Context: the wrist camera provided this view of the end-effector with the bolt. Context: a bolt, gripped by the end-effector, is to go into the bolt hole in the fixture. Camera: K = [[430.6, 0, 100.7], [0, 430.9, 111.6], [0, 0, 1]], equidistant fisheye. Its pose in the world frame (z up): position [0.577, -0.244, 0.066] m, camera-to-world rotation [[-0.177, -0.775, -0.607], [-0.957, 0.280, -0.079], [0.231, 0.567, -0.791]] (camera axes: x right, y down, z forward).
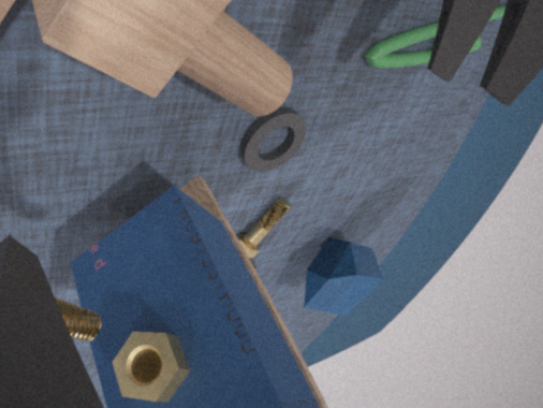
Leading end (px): (90, 327)
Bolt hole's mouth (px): (143, 365)
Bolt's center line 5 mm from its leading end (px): (75, 322)
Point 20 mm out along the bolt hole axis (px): (92, 355)
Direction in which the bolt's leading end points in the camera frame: [0.68, 0.54, 0.50]
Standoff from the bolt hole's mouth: 14.9 mm
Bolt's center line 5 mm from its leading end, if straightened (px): (76, 322)
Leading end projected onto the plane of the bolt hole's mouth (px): (126, 336)
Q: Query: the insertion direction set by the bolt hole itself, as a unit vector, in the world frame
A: [-0.86, -0.51, 0.00]
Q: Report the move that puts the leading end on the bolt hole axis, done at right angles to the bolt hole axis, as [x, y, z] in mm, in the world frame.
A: [1.1, -1.9, 10.0]
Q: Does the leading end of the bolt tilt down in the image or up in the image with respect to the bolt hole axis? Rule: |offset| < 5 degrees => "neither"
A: neither
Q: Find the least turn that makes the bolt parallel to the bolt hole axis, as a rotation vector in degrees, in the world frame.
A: [2, -3, -2]
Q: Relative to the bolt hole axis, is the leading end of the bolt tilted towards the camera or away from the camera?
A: Towards
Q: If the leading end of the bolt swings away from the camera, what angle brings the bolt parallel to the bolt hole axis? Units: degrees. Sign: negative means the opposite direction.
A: +4
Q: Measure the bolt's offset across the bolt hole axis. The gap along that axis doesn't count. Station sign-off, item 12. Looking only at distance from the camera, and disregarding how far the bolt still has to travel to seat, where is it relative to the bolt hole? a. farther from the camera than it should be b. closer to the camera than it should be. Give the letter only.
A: a
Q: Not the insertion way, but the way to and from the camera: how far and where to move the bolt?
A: 7.7 mm closer to the camera
